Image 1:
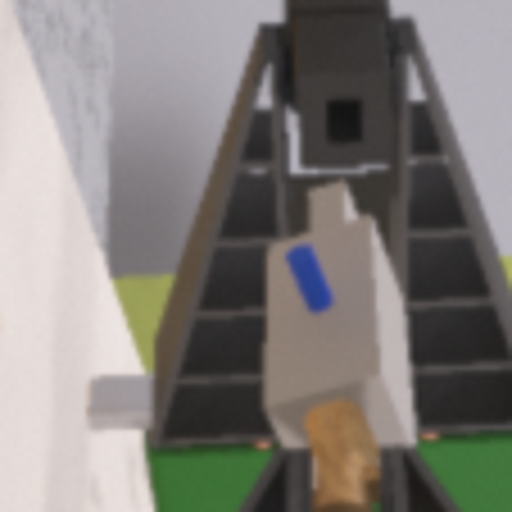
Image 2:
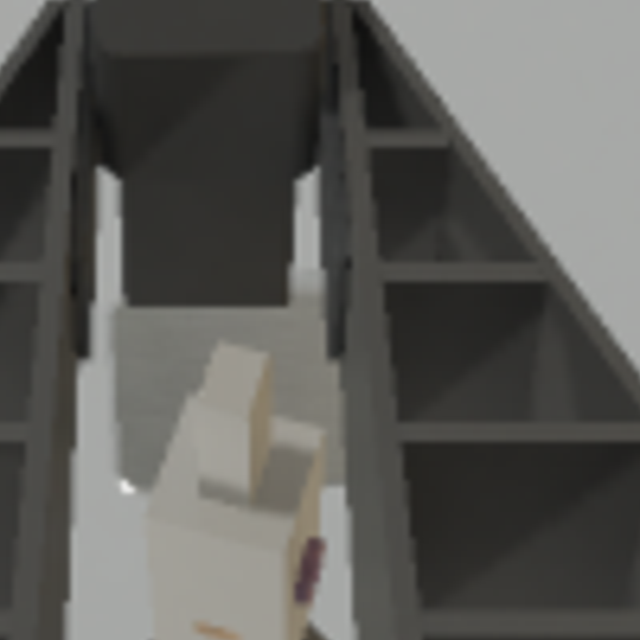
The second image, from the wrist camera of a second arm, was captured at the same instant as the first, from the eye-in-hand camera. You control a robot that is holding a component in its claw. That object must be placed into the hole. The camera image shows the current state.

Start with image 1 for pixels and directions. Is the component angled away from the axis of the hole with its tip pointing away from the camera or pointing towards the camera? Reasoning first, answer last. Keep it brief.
If it were straight, the component would be seen about 34° from end-on
It's seen about 32° from end-on
Its rear end leans 34 - 32 = 2° towards the camera, so its tip points away from the camera
Final answer: Away

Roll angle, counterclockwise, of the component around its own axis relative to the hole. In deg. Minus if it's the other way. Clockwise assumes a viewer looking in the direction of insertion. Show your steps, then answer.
Across its tip, its midline runs from (317, 211) to (351, 200)
Matched to the hole, that would run from (316, 206) to (352, 205)
So it's rolled about 18° counterclockwise
Final answer: 18

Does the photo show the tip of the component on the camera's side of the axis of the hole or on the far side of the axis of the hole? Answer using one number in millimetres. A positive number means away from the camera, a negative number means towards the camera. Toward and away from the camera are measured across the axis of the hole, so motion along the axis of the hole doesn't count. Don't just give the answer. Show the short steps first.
Tip at (334, 205), hole at (344, 122)
Gap along the axis ≈ 19.4 mm
Pushed straight in, it lands at (328, 135)
Its miss has a component of 11.6 px away from the camera
Scale that way ≈ 5.63 px/mm
Offset = 11.6 / 5.63 = 2.1 mm
Final answer: 2.1

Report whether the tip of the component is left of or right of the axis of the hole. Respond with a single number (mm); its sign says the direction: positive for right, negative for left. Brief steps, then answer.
Tip at (334, 205), hole at (344, 122)
Gap along the axis ≈ 19.4 mm
Pushed straight in, it lands at (328, 135)
Its miss has a component of 17.4 px left
Scale that way ≈ 6.36 px/mm
Offset = 17.4 / 6.36 = 2.7 mm
Final answer: -2.7
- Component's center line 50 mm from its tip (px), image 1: (342, 425)
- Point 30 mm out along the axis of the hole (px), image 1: (356, 234)
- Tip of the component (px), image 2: (232, 378)
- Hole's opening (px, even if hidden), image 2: (206, 232)
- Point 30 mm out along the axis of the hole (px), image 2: (205, 421)
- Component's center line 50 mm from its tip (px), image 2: (238, 618)
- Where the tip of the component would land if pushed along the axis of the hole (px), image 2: (235, 252)

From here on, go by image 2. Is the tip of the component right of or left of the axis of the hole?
Right

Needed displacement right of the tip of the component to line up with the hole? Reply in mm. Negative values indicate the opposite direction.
-2.6
